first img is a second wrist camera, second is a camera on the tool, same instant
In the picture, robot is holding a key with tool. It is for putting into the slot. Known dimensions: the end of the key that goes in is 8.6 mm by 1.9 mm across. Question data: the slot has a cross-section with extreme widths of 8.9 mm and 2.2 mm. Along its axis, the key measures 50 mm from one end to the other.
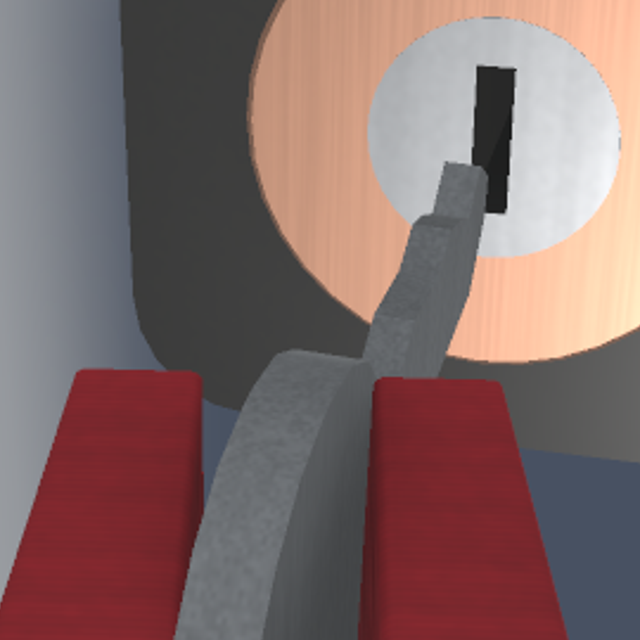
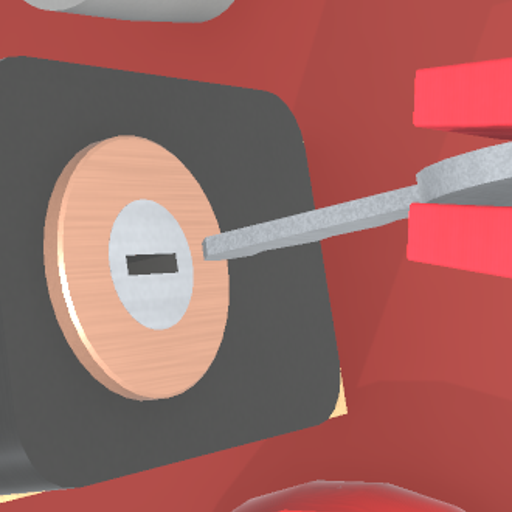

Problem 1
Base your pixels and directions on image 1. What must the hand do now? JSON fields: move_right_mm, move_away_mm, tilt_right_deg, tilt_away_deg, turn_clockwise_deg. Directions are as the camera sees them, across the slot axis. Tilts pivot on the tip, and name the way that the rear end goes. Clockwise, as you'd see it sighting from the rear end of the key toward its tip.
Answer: {"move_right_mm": 0.0, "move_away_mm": 0.1, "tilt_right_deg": 0, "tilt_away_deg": -3, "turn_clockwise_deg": -2}
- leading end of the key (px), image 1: (468, 195)
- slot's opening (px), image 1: (492, 141)
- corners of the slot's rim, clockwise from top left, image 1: (477, 64), (516, 68), (506, 214), (468, 210)
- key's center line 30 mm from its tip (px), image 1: (336, 508)
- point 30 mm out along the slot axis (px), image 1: (387, 390)
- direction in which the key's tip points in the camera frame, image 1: [0.28, -0.57, 0.77]
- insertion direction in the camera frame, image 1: [0.27, -0.53, 0.80]
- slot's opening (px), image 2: (152, 264)
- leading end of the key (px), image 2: (210, 251)
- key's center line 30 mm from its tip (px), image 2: (453, 193)
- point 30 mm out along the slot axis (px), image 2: (388, 214)
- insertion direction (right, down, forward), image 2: [-0.82, 0.20, 0.53]
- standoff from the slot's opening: 8.0 mm
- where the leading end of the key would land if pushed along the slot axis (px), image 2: (152, 264)
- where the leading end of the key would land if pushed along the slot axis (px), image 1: (492, 140)
